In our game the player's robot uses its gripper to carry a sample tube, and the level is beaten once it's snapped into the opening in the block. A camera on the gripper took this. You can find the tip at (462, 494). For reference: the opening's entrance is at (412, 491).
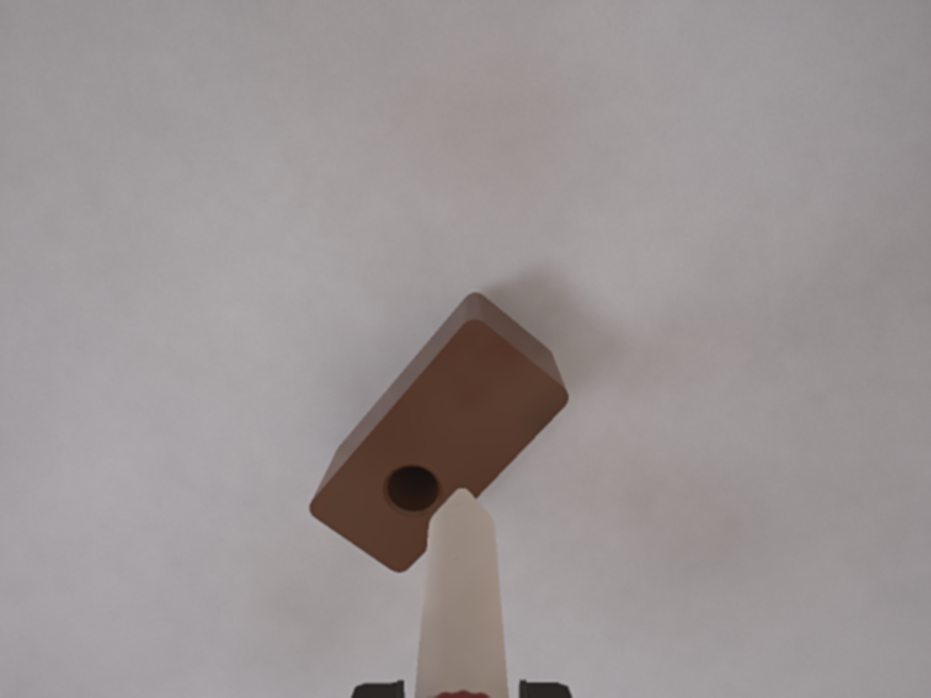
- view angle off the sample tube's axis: 35°
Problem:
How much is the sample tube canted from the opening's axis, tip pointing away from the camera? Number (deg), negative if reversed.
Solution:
-3
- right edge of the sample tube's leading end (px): (469, 495)
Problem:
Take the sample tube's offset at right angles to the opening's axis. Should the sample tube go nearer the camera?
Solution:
No
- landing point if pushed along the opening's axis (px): (464, 440)
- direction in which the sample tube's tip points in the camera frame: [0.00, -0.35, 0.93]
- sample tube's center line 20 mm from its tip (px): (461, 565)
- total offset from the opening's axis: 18.9 mm
